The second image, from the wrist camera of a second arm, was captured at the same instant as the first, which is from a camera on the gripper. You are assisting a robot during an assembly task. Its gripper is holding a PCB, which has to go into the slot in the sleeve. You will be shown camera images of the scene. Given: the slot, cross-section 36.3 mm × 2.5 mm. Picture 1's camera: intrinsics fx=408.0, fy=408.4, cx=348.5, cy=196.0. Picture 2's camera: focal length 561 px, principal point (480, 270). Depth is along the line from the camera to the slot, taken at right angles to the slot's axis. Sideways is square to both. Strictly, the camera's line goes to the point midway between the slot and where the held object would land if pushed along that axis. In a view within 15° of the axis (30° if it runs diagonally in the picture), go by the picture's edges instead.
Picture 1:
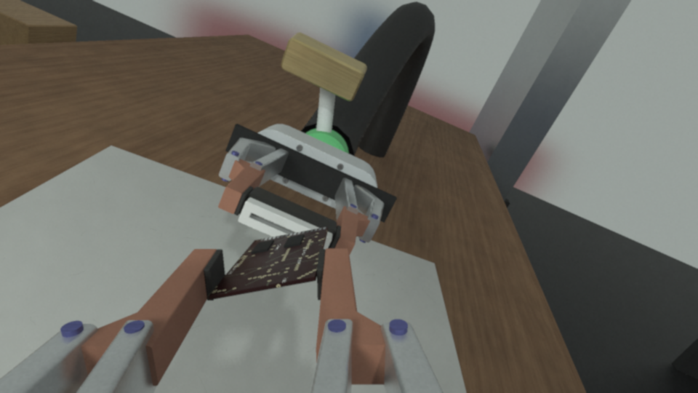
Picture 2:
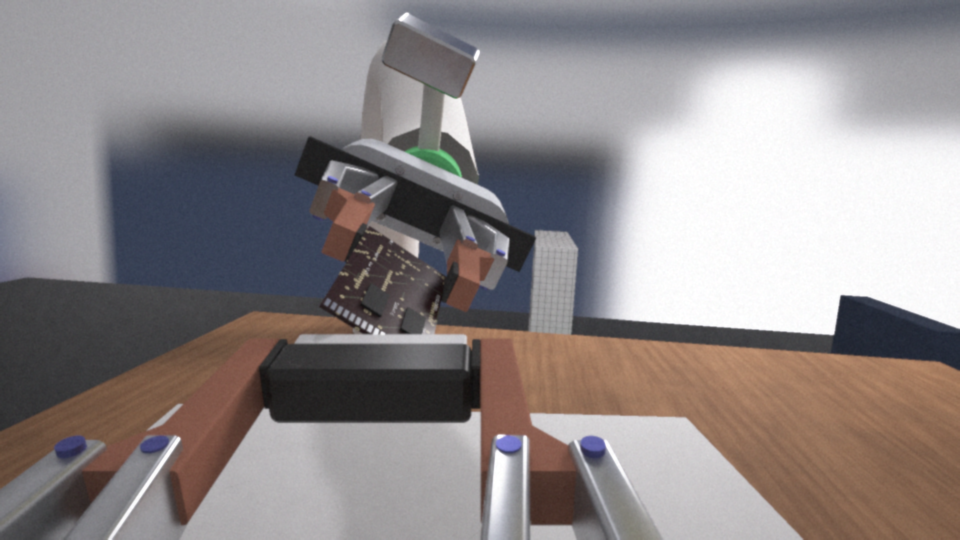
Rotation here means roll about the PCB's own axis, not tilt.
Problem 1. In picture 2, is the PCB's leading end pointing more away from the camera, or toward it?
Toward

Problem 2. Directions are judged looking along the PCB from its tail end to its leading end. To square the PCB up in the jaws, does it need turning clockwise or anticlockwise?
Clockwise

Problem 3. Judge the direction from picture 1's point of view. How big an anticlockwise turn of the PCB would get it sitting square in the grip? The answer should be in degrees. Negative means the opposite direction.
-11.1

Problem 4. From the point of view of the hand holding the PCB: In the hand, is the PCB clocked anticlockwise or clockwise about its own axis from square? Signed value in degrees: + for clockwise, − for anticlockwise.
-11.1

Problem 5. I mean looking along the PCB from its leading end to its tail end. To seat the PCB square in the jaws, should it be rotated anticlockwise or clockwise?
Anticlockwise
